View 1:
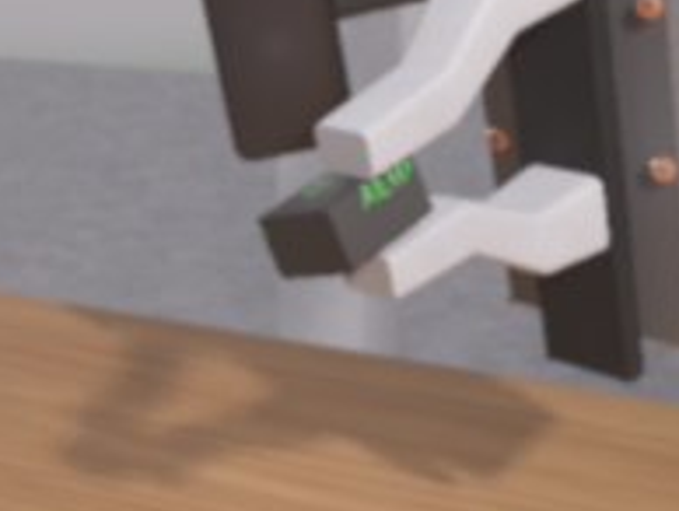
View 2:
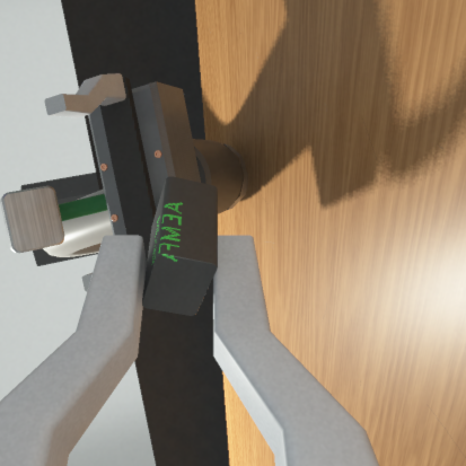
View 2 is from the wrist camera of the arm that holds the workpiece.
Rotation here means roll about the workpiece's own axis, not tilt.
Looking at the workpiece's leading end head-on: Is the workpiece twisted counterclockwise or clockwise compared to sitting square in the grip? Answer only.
counterclockwise
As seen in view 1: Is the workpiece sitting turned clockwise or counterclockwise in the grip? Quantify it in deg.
16 degrees counterclockwise
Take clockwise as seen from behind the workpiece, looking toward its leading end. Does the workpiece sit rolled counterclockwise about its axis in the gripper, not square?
no
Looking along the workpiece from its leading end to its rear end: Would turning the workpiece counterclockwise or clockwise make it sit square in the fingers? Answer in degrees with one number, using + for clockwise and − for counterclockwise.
16
